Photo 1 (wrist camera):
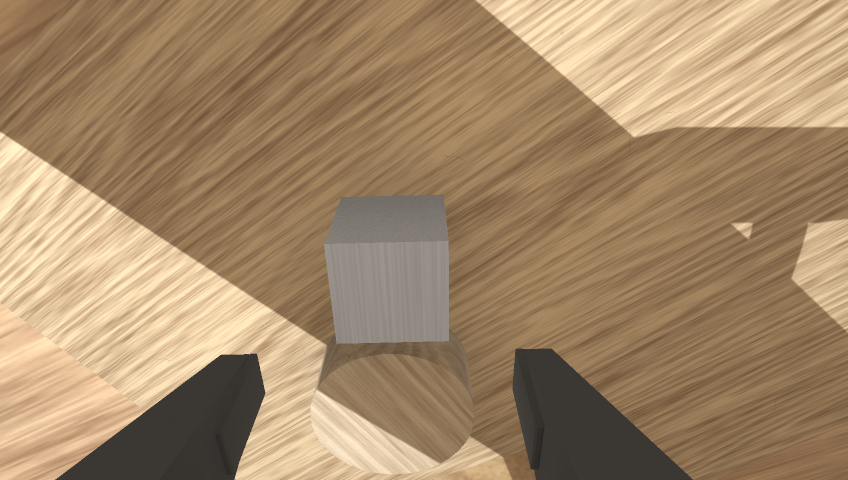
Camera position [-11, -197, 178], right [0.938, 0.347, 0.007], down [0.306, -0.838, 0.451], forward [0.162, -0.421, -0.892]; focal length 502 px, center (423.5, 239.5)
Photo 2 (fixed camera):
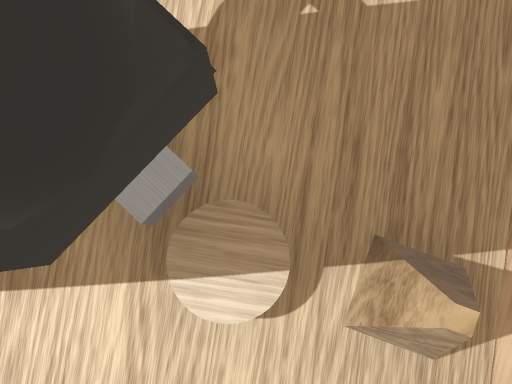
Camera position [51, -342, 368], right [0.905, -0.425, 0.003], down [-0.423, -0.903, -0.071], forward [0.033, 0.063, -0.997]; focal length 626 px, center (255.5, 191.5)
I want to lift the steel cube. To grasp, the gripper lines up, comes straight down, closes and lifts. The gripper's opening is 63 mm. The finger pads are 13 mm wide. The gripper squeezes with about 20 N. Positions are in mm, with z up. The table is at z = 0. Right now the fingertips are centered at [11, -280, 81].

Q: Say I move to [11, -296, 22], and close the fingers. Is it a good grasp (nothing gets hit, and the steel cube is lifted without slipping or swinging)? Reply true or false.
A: true
